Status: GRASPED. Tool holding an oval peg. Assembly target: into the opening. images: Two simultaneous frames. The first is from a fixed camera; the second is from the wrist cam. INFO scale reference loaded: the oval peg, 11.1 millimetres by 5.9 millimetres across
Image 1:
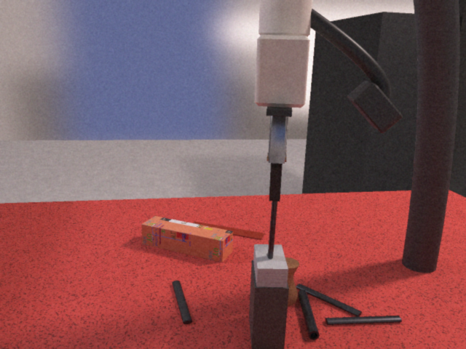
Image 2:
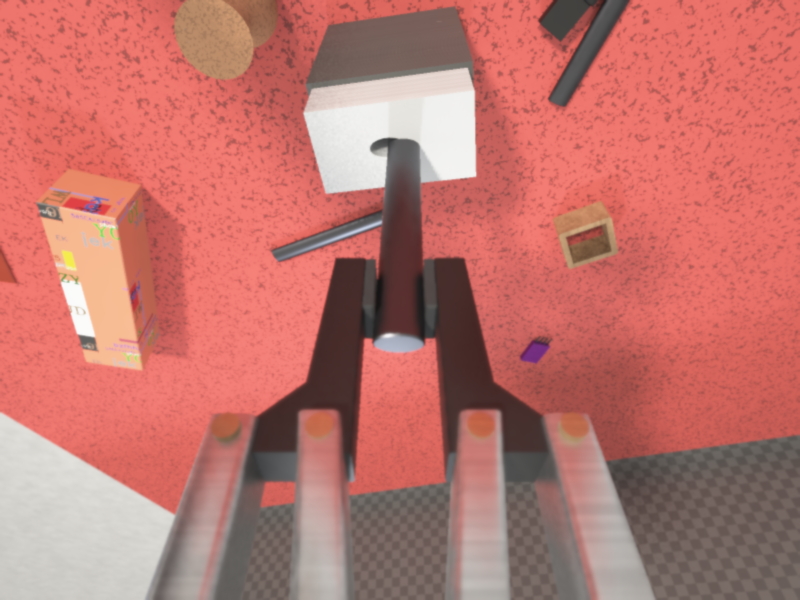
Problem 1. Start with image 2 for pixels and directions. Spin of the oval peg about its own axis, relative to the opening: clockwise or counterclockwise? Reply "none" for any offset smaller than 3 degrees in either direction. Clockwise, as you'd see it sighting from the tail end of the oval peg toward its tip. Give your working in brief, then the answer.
Across its tip, its midline runs from (388, 146) to (419, 146)
Matched to the opening, that would run from (388, 147) to (419, 144)
So it's rolled about 7° clockwise
=> Clockwise
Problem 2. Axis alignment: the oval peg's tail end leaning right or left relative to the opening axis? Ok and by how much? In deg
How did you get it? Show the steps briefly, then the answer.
Tip at (403, 146)
50 mm back along its center line: (401, 230)
If it were straight, that would be at (404, 233)
The difference has a component of 3.2 px left
At about 3.7 px/mm, that's 3.2 / 3.7 = 0.9 mm
Its tail end leans asin(0.9 / 50) = 1° that way, so its tip points right
=> Left, 1 degree
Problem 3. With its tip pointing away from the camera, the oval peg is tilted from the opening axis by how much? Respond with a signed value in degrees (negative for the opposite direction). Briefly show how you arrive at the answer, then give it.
If it were straight, the oval peg would be seen about 27° from end-on
It's seen about 26° from end-on
Its tail end leans 27 - 26 = 1° toward the camera, so its tip points away from the camera
=> 1
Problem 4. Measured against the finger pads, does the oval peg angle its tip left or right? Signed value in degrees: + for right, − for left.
1
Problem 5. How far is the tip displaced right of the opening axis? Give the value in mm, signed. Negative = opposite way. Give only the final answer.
5.7
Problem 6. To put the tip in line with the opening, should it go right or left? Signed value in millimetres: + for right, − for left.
-5.7
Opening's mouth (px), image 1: (269, 254)
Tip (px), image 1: (270, 257)
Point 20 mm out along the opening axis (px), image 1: (270, 237)
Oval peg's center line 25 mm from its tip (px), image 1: (272, 235)
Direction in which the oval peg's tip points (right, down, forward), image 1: [-0.05, 0.96, 0.26]
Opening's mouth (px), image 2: (387, 147)
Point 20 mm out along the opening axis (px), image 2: (386, 177)
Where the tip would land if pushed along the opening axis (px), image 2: (403, 145)
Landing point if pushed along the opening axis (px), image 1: (270, 257)
